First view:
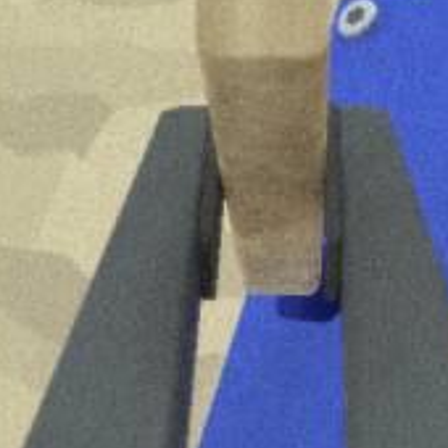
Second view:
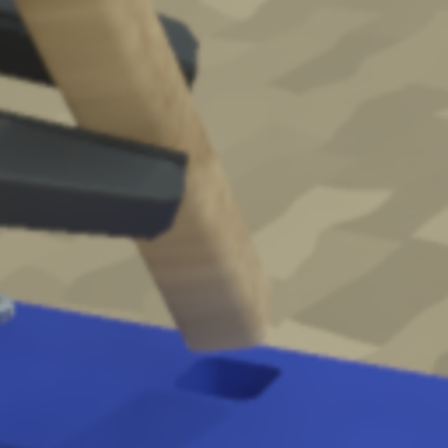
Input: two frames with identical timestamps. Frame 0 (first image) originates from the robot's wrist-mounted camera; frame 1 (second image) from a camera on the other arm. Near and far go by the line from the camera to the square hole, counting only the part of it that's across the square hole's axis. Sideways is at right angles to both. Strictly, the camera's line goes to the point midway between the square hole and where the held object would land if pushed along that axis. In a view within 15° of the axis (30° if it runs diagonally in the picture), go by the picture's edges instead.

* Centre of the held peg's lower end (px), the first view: [280, 256]
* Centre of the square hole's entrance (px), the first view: [314, 282]
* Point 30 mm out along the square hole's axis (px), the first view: [172, 176]
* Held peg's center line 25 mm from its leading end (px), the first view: [276, 188]
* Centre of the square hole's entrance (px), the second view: [227, 378]
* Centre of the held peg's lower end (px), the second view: [228, 313]
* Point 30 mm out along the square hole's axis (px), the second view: [226, 124]
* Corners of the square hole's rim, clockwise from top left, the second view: [166, 387], [205, 354], [287, 368], [251, 403]
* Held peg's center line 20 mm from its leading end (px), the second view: [178, 206]
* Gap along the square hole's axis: 8 mm
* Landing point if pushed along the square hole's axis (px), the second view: [228, 378]
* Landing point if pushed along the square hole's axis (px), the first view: [314, 282]

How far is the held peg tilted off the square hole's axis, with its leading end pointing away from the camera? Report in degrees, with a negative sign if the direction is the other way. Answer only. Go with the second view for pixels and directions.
32

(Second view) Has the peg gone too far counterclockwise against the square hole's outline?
Yes

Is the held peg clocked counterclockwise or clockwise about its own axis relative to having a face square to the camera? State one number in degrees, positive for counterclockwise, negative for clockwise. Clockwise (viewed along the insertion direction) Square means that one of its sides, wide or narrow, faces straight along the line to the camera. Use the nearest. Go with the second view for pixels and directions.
-25

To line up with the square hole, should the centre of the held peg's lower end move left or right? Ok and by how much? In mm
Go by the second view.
0 mm

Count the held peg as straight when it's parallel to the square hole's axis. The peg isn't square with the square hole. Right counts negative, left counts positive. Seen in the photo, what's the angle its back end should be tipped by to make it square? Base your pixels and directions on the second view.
-15°

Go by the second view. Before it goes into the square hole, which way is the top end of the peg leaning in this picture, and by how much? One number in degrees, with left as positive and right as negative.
15°

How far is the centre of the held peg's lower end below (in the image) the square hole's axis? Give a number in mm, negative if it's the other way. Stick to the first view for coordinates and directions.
0

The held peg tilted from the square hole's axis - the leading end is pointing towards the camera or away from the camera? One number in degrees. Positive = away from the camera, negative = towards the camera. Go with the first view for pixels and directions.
33

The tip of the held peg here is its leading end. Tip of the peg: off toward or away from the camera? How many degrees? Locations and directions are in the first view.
Away, 33°
